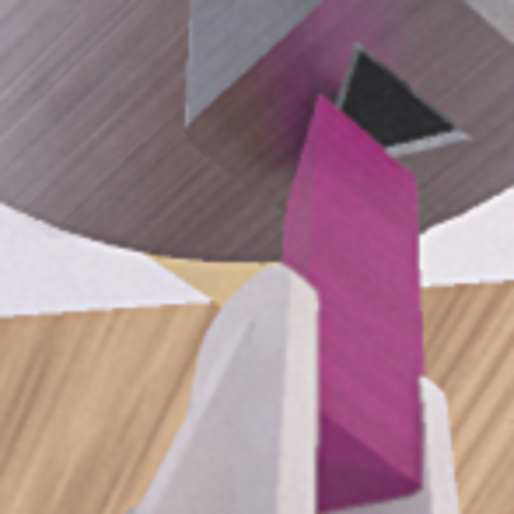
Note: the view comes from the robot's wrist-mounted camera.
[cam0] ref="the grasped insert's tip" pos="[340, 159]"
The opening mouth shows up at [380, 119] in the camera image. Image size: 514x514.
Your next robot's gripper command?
Tilt the grasped insert's tail end 3.5° right and 4.6° farther from the camera, pivoting on its tip. Move the grasped insert 5.1 mm right and 3.4 mm closer to the camera. Then guide it straight in.
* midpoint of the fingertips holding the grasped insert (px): [325, 342]
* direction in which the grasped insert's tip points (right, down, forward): [-0.02, -0.55, 0.84]
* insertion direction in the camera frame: [-0.09, -0.61, 0.79]
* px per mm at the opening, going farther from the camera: 7.1
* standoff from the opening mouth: 2.3 mm
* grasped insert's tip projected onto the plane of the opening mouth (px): [339, 148]
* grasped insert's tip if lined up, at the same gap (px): [382, 131]
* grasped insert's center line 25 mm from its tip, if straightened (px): [353, 299]
